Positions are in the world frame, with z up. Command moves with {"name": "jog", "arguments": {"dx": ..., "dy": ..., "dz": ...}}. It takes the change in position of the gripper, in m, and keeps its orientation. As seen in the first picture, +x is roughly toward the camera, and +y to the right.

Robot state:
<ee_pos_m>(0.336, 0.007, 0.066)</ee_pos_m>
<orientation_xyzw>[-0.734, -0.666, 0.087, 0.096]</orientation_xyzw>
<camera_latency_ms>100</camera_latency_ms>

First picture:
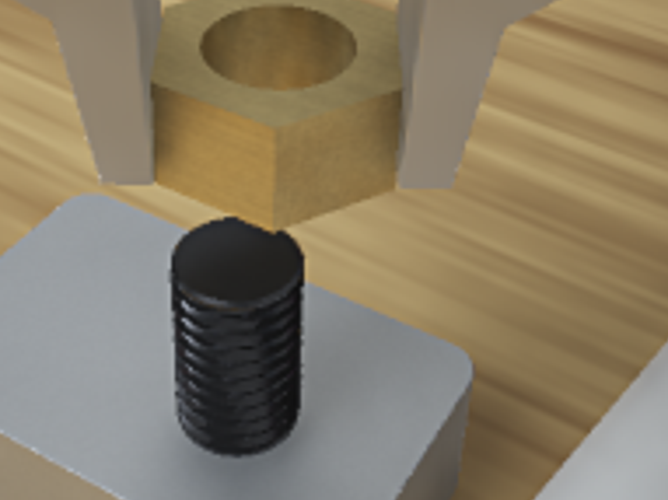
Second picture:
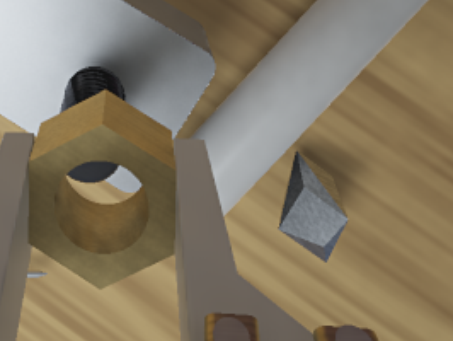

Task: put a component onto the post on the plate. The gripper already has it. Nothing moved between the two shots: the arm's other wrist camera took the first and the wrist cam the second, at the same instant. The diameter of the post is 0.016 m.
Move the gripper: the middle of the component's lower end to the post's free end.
{"name": "jog", "arguments": {"dx": 0.004, "dy": -0.005, "dz": -0.012}}
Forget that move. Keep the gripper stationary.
{"name": "jog", "arguments": {"dx": 0.000, "dy": 0.000, "dz": 0.000}}
